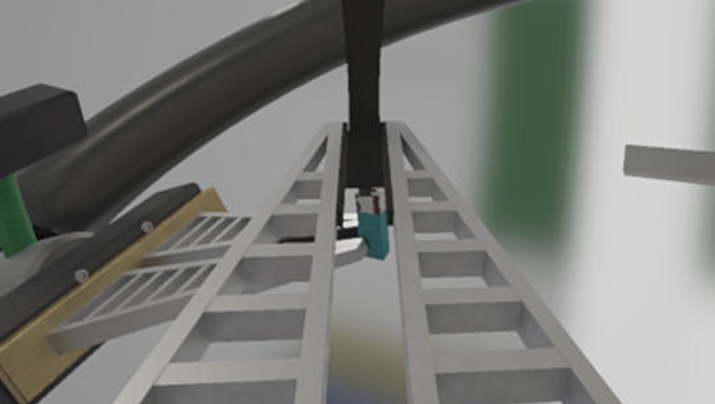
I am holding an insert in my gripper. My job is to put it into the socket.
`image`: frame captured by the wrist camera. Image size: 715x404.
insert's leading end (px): (364, 195)
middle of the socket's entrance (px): (370, 189)
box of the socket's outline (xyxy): [363, 187, 376, 191]
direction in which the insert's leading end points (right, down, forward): [-0.02, 0.90, 0.43]
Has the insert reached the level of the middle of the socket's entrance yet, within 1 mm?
yes
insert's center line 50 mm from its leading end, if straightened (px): (350, 30)
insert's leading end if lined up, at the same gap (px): (370, 189)
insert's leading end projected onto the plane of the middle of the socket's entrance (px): (365, 196)
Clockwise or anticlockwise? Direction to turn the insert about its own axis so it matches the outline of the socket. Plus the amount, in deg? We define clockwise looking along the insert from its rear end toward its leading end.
Hard to tell from this view: probably between 35 deg clockwise and 10 deg anticlockwise. A closer look or another angle would help.
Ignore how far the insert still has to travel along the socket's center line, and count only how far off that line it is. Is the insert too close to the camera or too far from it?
Too close
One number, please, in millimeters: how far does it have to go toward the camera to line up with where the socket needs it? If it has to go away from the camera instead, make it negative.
-3.4 mm
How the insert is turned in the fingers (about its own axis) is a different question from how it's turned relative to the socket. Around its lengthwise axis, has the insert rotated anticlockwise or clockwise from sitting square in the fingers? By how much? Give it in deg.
Hard to tell from this view: probably between 30 deg clockwise and 15 deg anticlockwise. I'd look again from closer, or from another side.
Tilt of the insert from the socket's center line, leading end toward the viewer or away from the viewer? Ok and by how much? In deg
away, 2 deg
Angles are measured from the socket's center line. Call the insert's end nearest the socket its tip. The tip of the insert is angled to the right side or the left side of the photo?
It is angled to the left side.
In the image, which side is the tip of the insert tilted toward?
Left
